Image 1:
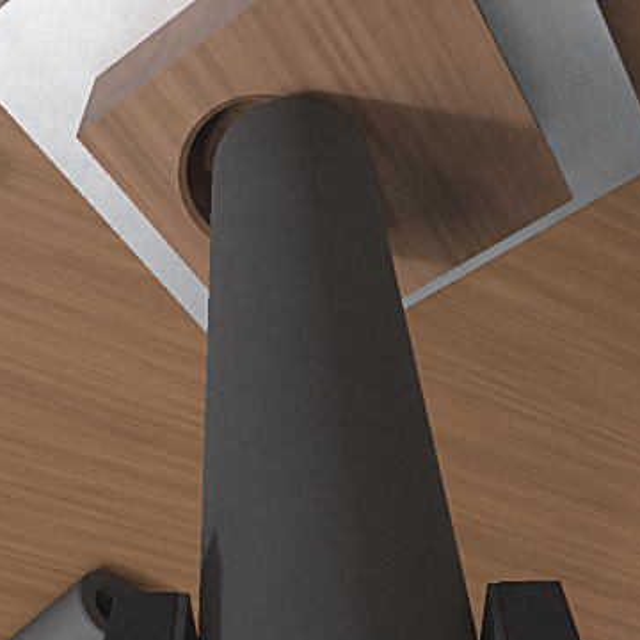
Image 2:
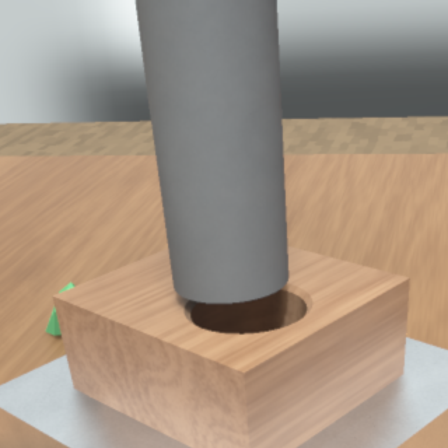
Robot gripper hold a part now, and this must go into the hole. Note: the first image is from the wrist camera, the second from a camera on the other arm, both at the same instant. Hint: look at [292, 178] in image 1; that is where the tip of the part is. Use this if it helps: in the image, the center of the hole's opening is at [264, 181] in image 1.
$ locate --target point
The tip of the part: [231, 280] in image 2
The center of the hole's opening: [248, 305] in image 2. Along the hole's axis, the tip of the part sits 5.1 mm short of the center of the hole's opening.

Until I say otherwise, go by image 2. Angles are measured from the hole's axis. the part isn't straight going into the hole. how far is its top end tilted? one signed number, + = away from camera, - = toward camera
+2°

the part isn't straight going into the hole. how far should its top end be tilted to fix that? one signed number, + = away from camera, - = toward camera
-2°

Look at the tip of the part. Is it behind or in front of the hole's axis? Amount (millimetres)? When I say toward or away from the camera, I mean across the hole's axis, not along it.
behind, 5 mm

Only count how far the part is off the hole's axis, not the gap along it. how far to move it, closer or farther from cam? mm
closer, 5 mm

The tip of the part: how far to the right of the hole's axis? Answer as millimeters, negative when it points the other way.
-4

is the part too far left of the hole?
yes

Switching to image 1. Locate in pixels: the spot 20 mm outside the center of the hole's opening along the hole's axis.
[263, 231]

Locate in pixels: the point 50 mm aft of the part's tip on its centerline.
[306, 323]

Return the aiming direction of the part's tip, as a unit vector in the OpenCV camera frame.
[-0.08, -0.71, 0.70]

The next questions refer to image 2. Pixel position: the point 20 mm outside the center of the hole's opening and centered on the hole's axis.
[242, 229]

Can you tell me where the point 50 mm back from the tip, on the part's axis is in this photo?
[211, 65]

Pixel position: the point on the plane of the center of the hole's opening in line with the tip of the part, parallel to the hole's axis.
[232, 298]

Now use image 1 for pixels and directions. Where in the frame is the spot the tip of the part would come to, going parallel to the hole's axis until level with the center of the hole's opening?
[292, 166]

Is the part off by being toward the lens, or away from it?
Toward the lens, 3 mm.

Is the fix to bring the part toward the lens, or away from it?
Away from the lens, 3 mm.
